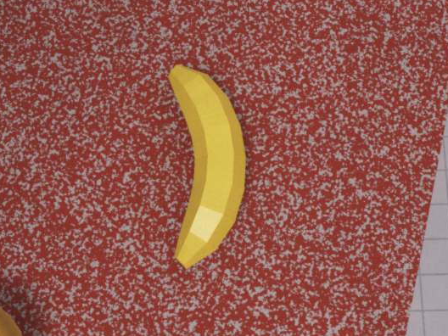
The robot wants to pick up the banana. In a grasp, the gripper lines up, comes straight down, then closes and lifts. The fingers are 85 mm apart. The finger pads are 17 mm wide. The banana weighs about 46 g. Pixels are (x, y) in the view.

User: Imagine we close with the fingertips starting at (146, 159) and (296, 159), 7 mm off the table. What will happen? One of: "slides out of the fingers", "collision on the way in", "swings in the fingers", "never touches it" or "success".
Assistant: success
